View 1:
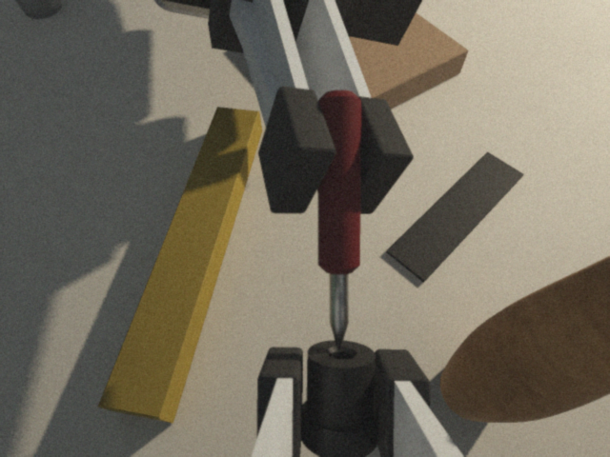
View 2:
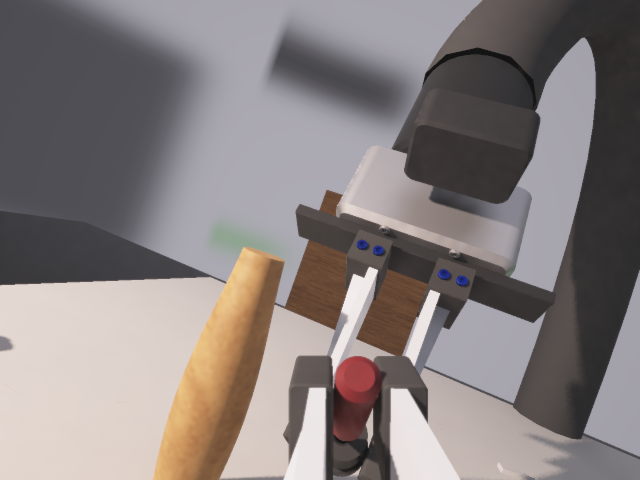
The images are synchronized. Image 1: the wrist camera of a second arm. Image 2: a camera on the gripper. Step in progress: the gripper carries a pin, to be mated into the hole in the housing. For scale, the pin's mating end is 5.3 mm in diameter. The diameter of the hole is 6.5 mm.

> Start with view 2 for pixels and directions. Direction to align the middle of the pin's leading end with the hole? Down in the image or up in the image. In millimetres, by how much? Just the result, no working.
Up, 1 mm

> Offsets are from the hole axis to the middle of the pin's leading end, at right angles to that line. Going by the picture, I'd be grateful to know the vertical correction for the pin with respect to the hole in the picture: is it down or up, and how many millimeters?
Up, 1 mm

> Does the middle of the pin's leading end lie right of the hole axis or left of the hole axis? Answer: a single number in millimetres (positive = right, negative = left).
0
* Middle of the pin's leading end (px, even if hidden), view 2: [342, 437]

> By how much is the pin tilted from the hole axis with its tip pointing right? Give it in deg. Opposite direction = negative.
-1

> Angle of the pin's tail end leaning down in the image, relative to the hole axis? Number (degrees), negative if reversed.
1

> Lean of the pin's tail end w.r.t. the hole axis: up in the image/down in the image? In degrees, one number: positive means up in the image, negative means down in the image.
-1
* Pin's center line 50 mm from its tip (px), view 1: [339, 165]
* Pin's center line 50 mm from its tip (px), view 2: [353, 398]
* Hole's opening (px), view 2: [343, 433]
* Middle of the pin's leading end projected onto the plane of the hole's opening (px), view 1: [339, 350]
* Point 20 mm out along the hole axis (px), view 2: [345, 418]
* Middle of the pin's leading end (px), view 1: [339, 350]
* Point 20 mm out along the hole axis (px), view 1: [342, 280]
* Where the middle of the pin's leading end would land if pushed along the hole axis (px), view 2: [342, 437]
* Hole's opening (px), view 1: [341, 352]

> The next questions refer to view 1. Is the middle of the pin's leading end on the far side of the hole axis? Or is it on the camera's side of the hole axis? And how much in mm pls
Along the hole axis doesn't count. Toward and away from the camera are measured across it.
Far side, 1 mm

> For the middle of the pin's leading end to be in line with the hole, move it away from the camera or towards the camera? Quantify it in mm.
Towards, 1 mm
